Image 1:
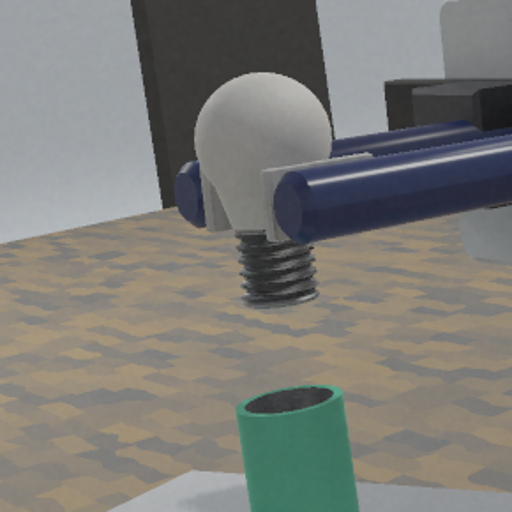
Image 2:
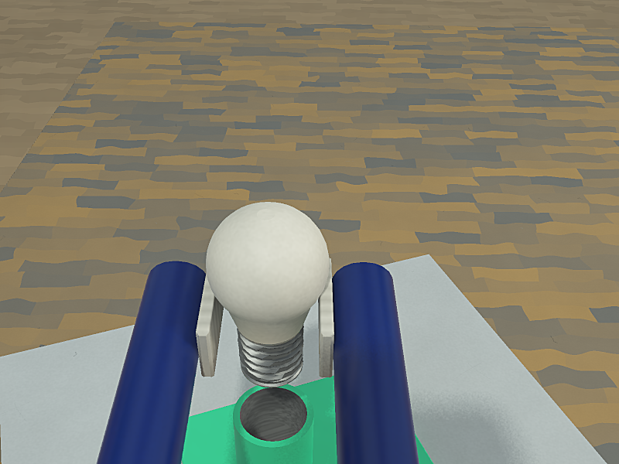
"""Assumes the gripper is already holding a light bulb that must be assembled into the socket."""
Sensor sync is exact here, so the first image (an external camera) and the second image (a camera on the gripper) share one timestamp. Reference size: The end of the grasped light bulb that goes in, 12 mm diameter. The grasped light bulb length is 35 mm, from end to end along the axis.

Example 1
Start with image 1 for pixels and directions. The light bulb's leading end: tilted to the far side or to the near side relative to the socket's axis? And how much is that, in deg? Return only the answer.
near side, 0.5 deg

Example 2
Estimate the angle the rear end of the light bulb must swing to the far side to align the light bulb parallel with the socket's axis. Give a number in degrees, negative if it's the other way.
-0.5

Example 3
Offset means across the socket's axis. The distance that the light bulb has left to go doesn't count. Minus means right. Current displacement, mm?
-1.0 mm

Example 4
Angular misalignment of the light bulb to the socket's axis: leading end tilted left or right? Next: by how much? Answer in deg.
left, 2.0 deg

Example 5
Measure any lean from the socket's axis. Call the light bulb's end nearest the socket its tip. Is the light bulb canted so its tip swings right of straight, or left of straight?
Left

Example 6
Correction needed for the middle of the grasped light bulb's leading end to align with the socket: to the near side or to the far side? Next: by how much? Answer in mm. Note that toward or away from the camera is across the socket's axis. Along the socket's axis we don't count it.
near side, 0.5 mm

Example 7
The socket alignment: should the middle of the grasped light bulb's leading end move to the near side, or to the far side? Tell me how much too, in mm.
near side, 0.5 mm

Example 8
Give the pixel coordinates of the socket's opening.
(289, 400)

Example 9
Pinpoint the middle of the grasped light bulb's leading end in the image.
(281, 300)

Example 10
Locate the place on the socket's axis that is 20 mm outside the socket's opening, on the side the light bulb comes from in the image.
(270, 273)

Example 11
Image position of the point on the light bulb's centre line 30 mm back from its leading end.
(259, 105)

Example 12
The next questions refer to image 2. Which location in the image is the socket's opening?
(273, 413)

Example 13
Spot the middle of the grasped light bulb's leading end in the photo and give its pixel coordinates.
(271, 364)

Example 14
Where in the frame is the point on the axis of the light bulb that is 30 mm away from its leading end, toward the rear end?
(266, 239)

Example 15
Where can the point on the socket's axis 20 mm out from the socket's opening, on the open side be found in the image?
(271, 342)

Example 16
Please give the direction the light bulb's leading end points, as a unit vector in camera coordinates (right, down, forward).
[0.00, 0.79, 0.62]

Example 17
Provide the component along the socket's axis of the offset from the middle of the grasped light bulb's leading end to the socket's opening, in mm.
15.4 mm

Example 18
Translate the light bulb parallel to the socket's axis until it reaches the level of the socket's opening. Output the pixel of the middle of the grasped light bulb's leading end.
(273, 417)

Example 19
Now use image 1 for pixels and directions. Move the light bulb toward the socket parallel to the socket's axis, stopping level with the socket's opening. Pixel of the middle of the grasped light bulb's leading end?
(295, 398)

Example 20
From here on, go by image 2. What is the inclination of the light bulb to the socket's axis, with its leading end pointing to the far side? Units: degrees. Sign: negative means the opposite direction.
2.0

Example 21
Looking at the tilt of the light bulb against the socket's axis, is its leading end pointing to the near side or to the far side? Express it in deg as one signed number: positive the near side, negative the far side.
-2.0

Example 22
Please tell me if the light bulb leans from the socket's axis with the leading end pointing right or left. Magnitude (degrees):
right, 0.6 deg
